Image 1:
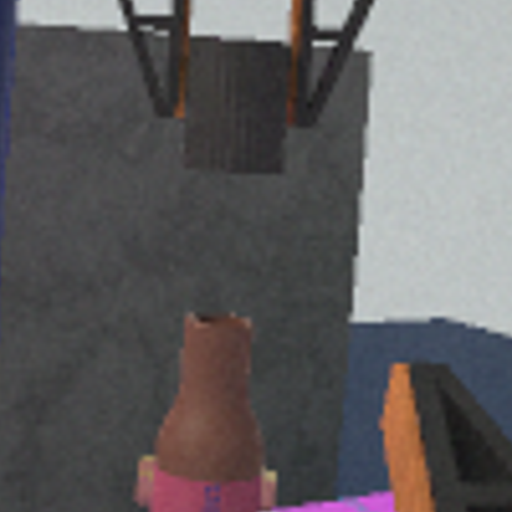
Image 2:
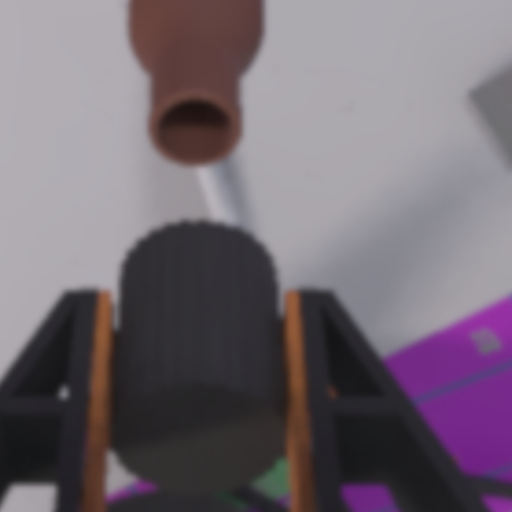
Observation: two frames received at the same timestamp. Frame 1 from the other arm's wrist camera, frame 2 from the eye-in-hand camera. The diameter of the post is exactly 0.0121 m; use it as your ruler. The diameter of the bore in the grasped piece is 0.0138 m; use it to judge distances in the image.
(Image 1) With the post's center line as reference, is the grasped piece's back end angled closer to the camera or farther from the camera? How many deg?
Farther, 0.1°
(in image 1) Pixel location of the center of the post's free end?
(219, 319)
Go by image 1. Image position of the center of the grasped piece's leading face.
(232, 169)
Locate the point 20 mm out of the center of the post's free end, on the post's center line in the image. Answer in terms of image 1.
(226, 207)
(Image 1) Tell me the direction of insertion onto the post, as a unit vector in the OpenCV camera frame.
[-0.06, 0.97, 0.23]
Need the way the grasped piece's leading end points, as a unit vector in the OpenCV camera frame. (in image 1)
[-0.05, 0.97, 0.23]
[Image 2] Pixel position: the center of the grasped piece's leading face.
(198, 278)
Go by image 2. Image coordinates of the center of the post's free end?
(195, 131)
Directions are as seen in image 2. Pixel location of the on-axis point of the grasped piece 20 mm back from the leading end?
(198, 420)
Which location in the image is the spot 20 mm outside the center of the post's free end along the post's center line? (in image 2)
(194, 239)
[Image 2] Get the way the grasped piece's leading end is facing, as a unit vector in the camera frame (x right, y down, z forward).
[0.00, -0.72, 0.69]
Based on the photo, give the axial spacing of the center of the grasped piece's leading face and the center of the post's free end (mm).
26.6 mm
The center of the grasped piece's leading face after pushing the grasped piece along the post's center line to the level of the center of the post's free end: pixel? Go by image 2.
(199, 129)
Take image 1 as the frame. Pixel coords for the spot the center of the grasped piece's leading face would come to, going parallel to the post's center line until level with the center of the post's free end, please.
(221, 319)
